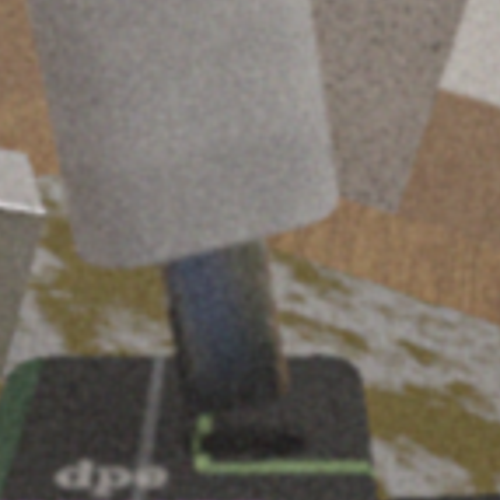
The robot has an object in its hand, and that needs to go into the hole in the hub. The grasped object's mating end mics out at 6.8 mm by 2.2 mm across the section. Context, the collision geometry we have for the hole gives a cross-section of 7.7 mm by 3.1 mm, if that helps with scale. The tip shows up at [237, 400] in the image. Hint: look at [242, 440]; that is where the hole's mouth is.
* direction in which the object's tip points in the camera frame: [0.17, 0.95, 0.27]
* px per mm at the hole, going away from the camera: 8.1
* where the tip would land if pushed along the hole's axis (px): [238, 440]
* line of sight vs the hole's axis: 60°
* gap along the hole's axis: 2.8 mm
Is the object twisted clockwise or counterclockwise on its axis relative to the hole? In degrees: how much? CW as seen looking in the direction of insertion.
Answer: counterclockwise, 17°
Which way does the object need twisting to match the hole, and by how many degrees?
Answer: Clockwise, 17°
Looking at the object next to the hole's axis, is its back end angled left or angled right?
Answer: left
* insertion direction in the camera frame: [0.04, 0.96, 0.28]
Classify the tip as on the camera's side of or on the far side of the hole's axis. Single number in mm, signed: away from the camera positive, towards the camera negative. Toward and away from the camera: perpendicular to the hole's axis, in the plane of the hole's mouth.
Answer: 0.0
